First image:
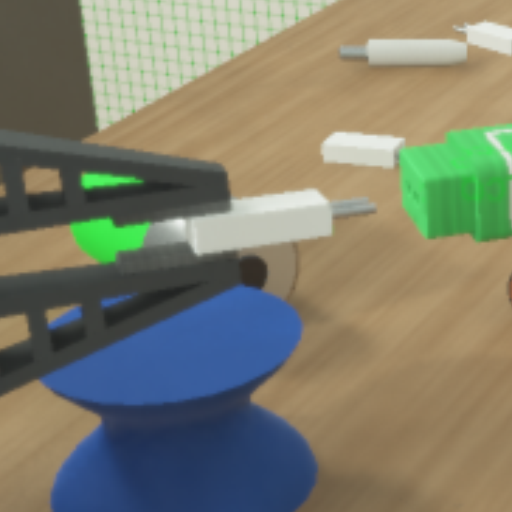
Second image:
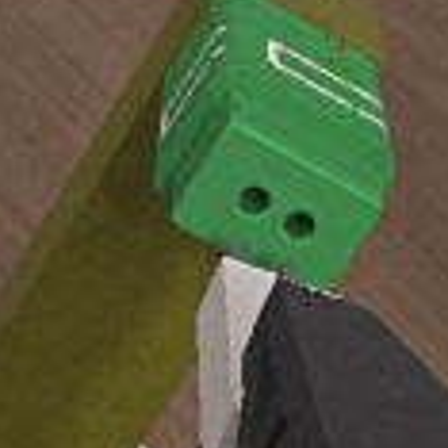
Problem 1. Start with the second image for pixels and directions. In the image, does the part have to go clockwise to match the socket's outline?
Yes.
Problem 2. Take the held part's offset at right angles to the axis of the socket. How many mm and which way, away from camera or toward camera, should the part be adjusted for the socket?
0.8 mm toward the camera.
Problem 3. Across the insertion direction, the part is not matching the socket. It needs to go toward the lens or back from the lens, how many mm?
Toward the lens, 0.8 mm.
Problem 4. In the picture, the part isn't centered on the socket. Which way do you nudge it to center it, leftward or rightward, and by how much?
Rightward, 1.5 mm
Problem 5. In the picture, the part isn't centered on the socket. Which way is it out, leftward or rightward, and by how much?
Leftward, 1.5 mm
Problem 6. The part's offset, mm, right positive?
-1.5 mm
